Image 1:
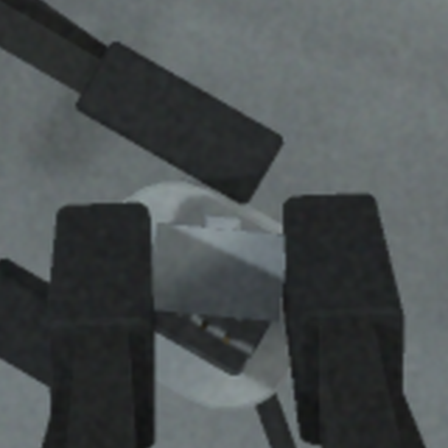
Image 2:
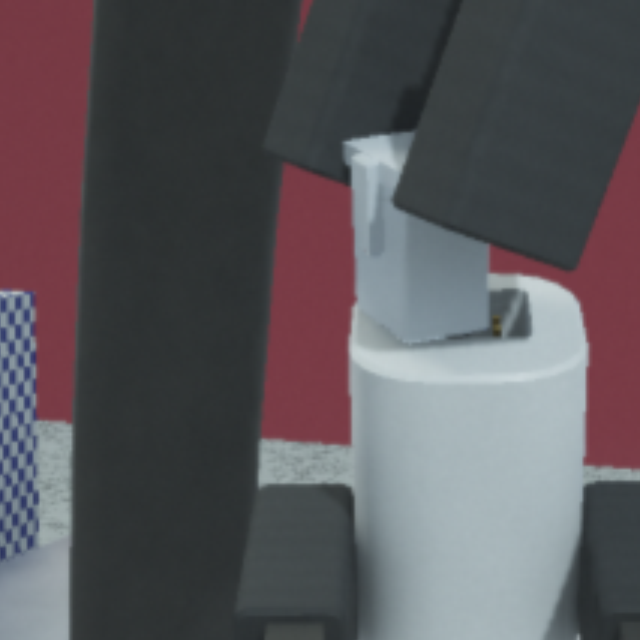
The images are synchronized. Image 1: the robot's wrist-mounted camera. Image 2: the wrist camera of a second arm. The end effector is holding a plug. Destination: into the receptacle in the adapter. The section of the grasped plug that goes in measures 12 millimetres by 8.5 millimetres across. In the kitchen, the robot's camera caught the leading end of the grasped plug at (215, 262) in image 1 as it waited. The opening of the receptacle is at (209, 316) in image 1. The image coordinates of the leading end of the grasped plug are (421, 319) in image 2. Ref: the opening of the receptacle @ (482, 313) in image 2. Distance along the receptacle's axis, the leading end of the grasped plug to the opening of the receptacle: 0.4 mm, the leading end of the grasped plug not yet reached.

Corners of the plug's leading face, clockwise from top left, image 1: (166, 220), (273, 230), (265, 305), (159, 295)
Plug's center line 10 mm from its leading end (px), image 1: (217, 268)
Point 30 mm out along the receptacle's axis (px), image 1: (199, 342)
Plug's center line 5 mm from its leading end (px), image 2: (420, 267)
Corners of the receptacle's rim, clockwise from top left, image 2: (433, 289), (527, 288), (534, 338), (433, 339)
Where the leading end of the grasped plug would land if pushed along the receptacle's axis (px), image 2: (421, 323)
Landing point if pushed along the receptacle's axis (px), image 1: (216, 262)
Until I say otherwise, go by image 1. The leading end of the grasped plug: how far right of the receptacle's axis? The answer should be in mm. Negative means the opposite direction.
0.7
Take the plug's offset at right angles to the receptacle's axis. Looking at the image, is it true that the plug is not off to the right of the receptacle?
No
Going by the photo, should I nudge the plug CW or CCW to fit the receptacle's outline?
Nudge it 25° CW.
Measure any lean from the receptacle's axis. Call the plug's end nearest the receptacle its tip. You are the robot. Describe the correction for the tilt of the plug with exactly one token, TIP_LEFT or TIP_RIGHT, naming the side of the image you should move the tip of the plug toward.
TIP_RIGHT
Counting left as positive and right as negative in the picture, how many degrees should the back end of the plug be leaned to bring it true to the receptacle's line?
3°
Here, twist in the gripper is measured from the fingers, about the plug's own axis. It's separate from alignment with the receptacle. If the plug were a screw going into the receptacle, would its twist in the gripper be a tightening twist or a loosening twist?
It would be a tightening twist of 8 degrees.
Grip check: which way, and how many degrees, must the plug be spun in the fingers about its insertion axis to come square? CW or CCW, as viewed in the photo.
CCW 8°
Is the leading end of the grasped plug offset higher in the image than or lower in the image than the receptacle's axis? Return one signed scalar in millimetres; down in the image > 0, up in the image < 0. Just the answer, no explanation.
-6.1
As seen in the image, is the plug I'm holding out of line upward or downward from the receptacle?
upward
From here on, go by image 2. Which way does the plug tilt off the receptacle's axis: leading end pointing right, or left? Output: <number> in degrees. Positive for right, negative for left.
1
